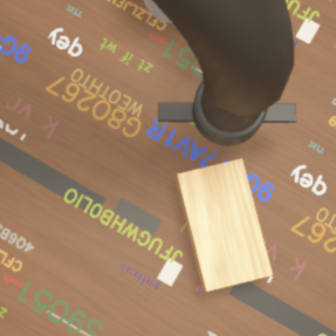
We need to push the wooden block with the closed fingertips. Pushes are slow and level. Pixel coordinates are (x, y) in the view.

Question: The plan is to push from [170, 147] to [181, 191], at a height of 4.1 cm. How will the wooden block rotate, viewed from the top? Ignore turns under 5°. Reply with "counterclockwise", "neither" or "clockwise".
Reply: counterclockwise
